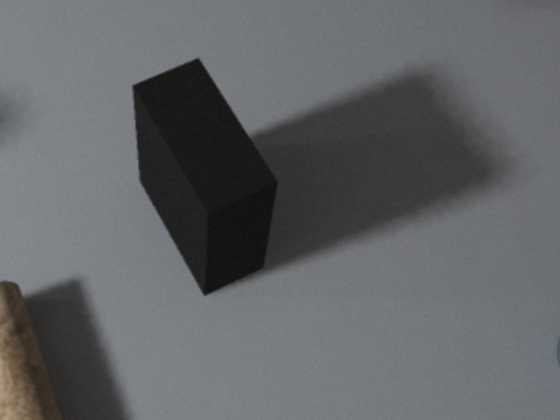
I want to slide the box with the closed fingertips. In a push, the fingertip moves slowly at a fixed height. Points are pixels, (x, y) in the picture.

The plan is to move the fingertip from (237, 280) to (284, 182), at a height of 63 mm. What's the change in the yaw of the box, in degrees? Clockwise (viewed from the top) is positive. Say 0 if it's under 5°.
-38
